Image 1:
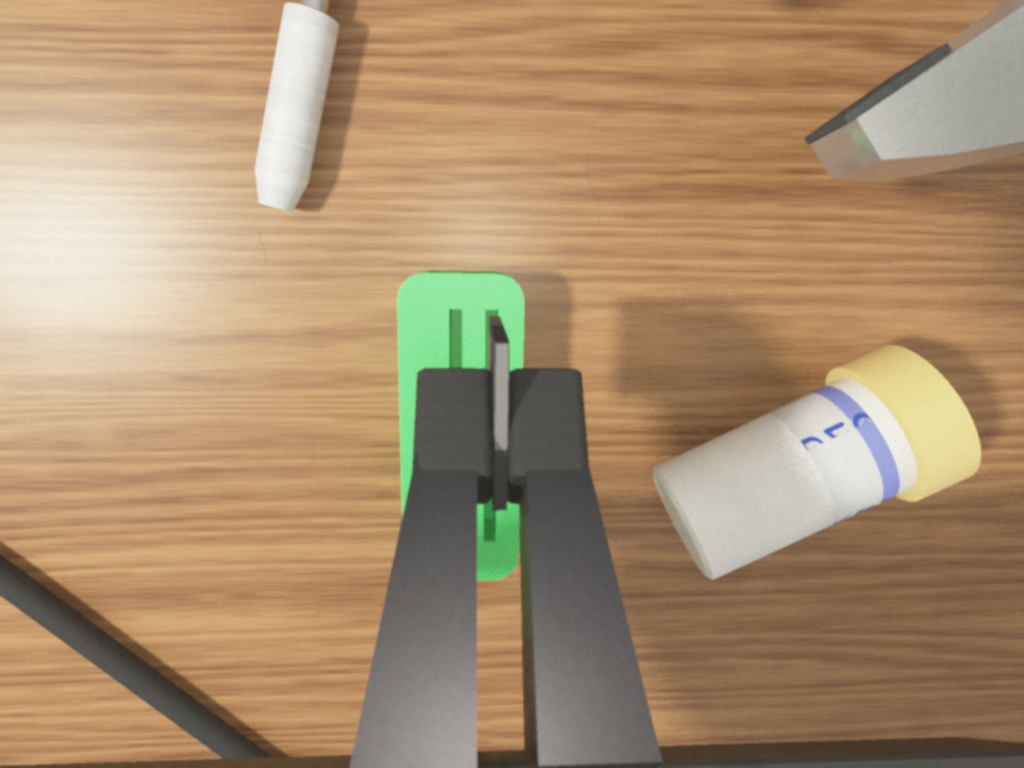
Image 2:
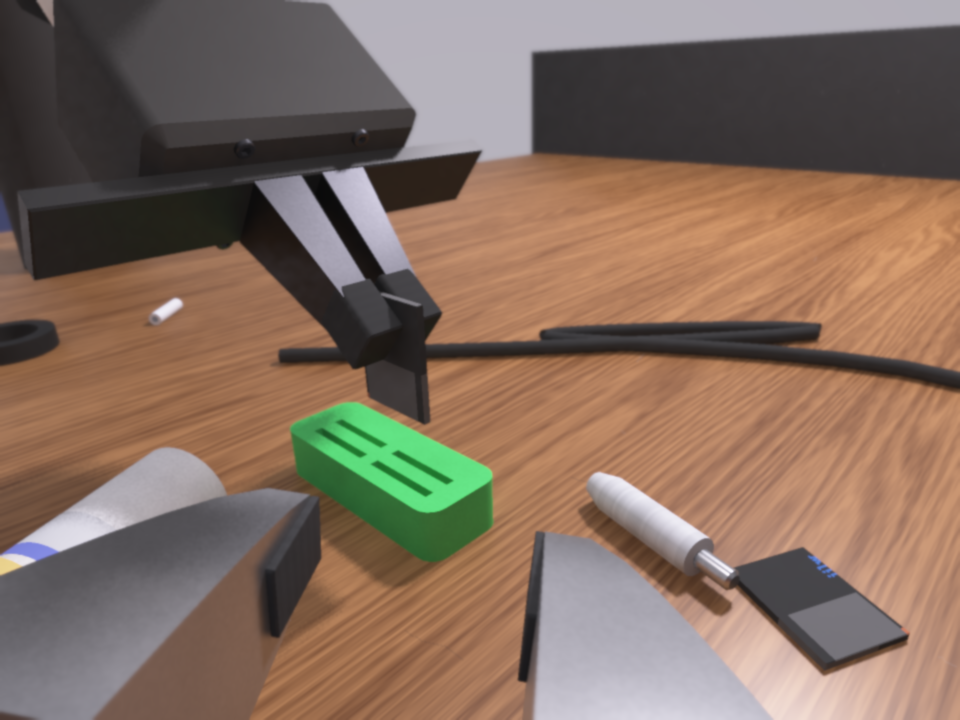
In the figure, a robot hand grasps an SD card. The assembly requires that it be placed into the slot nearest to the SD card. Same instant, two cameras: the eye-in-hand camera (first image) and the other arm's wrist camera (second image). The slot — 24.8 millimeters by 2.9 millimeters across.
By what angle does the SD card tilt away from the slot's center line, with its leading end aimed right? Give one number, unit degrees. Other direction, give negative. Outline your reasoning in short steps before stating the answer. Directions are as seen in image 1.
Leading end at [493, 380]
30 mm back along its center line: [500, 425]
If it were straight, that would be at [499, 425]
The difference has a component of 0.8 px right
At about 7.15 px/mm, that's 0.8 / 7.15 = 0.1 mm
Its rear end leans asin(0.1 / 30) = 0° that way
Answer: 0

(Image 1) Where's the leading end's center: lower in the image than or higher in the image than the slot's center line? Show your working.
Leading end at [493, 380], slot at [491, 365]
Gap along the axis ≈ 22.2 mm
Pushed straight in, it lands at [491, 359]
Its miss has a component of 6.7 px up in the image
Scale that way ≈ 4.46 px/mm
Offset = 6.7 / 4.46 = 1.5 mm
Answer: higher

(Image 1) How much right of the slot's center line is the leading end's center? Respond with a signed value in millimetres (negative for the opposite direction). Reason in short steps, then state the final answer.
Leading end at [493, 380], slot at [491, 365]
Gap along the axis ≈ 22.2 mm
Pushed straight in, it lands at [491, 359]
Its miss has a component of 0.1 px left
Scale that way ≈ 4.53 px/mm
Offset = 0.1 / 4.53 = 0.0 mm
Answer: 0.0
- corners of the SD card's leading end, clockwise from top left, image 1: [488, 315], [500, 315], [498, 441], [487, 441]
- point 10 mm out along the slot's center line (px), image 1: [492, 374]
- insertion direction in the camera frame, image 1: [-0.06, -0.22, 0.97]
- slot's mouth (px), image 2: [400, 477]
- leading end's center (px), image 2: [398, 409]
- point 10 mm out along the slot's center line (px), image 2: [397, 447]
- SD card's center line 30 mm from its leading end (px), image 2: [388, 303]
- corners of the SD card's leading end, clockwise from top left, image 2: [367, 397], [373, 395], [430, 422], [424, 425]
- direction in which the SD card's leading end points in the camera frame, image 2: [0.03, 0.92, 0.40]
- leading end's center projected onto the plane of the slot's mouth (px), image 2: [404, 479]

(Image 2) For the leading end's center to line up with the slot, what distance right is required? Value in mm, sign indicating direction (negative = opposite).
-0.9

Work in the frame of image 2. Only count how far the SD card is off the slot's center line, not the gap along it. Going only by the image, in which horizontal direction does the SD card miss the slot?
Rightward

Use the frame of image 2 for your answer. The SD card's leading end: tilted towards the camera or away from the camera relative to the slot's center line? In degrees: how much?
0 degrees

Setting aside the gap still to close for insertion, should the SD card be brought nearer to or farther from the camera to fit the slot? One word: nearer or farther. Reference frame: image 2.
farther

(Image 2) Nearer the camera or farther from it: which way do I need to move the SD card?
Farther from it.
